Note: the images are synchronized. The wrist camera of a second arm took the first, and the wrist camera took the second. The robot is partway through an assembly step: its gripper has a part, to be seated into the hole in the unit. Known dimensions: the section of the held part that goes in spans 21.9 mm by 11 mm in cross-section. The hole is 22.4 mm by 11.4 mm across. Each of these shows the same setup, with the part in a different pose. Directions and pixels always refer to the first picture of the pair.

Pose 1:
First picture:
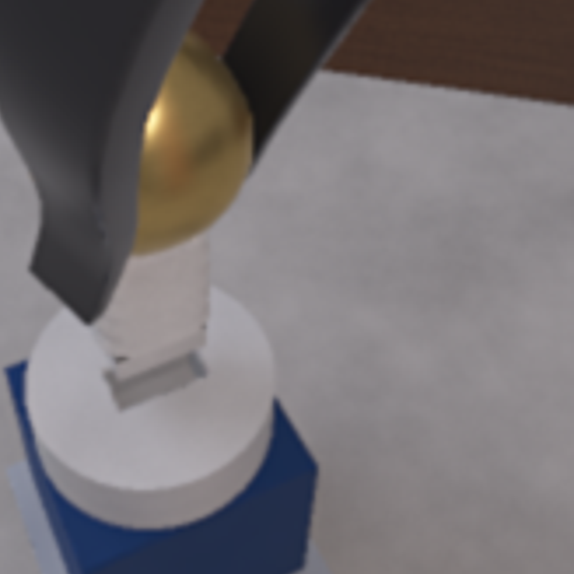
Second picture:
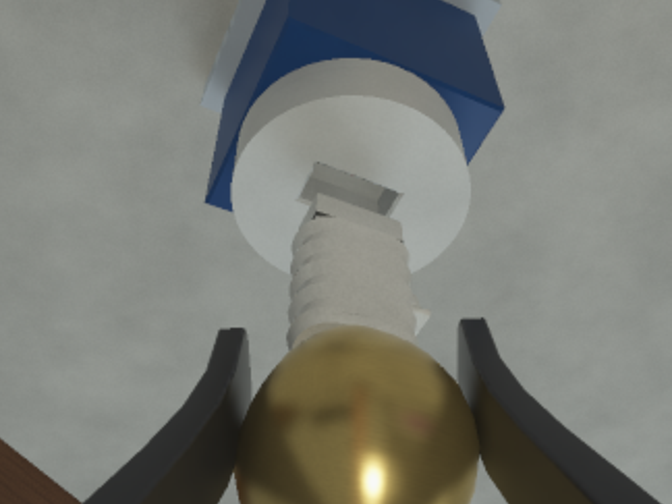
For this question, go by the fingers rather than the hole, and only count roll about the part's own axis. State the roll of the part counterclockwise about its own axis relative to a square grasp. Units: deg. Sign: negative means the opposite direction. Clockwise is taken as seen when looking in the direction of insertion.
-26

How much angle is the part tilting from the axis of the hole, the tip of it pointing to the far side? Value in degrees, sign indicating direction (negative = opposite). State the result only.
0

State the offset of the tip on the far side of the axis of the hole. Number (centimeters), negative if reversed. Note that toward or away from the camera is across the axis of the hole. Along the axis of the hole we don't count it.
0.0

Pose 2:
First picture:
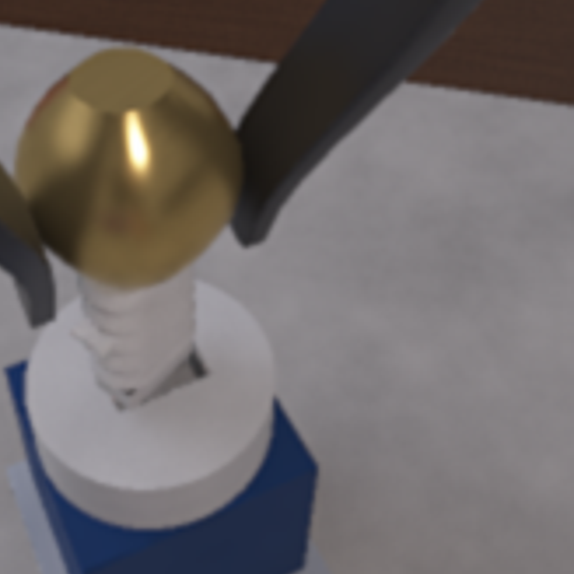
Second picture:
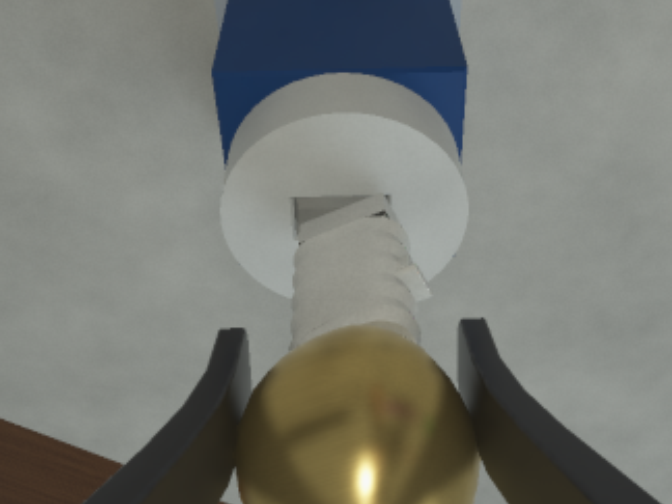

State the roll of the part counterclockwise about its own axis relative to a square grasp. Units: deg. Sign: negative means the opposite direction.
24

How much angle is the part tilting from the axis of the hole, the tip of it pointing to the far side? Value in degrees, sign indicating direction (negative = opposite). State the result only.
0

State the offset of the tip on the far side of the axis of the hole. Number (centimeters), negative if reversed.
0.0

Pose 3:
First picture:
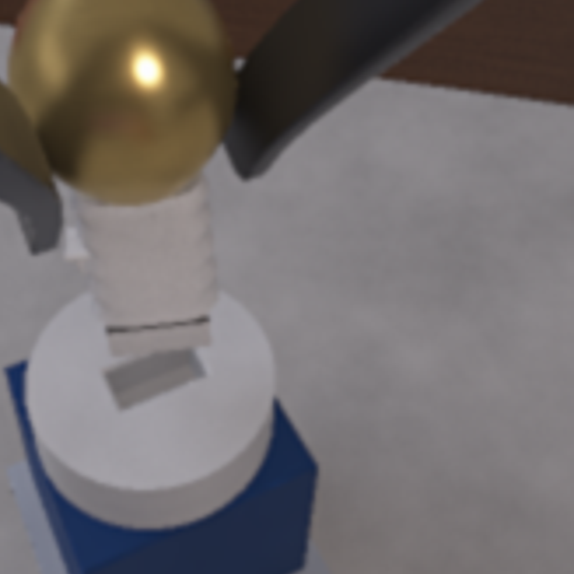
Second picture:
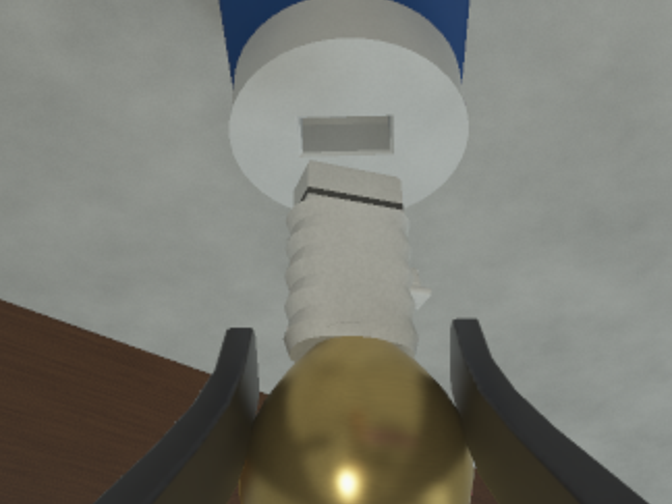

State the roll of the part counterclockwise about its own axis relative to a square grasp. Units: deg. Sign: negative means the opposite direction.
-21

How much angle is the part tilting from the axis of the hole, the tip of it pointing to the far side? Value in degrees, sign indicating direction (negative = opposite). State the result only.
-9

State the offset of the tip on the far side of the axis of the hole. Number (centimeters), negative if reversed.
-0.5

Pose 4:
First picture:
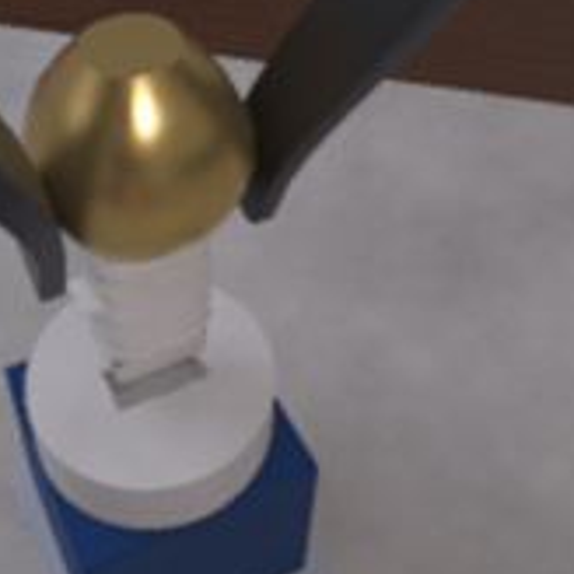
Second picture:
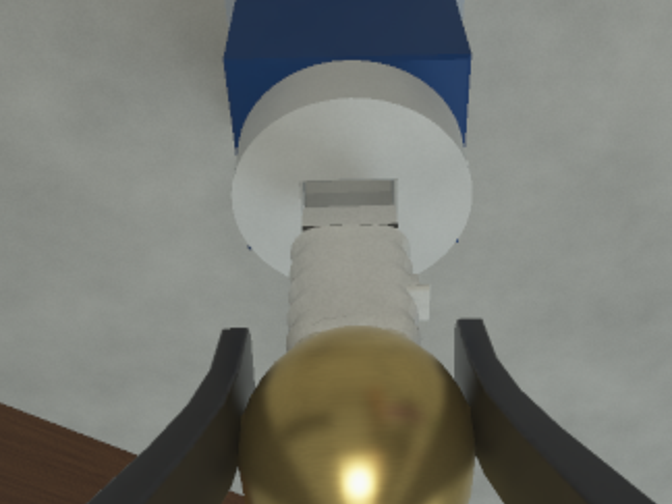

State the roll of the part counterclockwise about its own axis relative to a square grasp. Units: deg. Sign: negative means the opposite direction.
0

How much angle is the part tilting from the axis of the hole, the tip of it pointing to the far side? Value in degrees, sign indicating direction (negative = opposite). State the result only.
0

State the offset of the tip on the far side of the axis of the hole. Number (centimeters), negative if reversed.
0.0

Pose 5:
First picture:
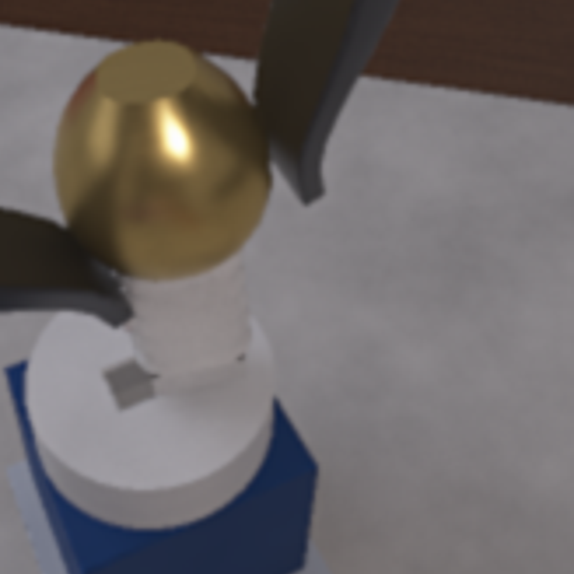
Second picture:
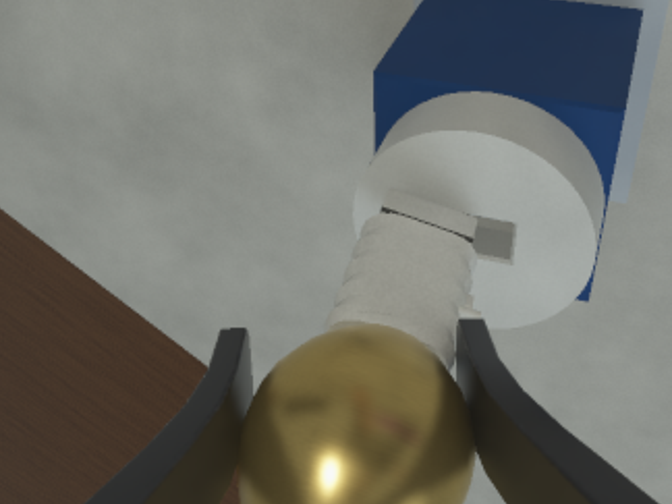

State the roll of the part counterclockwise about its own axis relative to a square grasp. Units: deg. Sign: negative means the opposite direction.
-14

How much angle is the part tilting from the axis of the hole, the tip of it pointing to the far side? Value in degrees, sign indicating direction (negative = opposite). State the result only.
-2

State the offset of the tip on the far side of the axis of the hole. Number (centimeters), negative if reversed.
-0.1

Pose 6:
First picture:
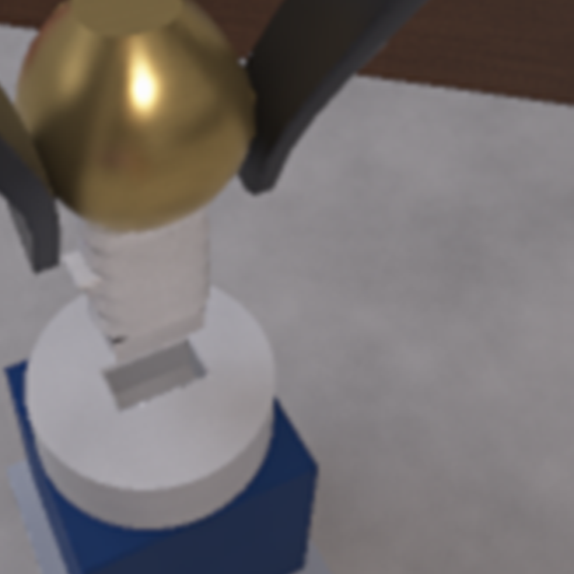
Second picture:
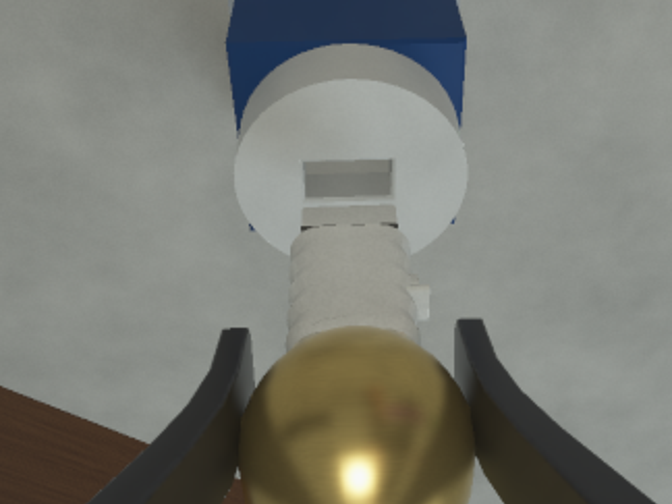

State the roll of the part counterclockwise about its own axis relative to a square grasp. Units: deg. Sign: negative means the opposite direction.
0

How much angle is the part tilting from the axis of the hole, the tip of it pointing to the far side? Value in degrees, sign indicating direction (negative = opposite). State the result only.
0

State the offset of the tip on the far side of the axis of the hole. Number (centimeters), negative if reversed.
0.0
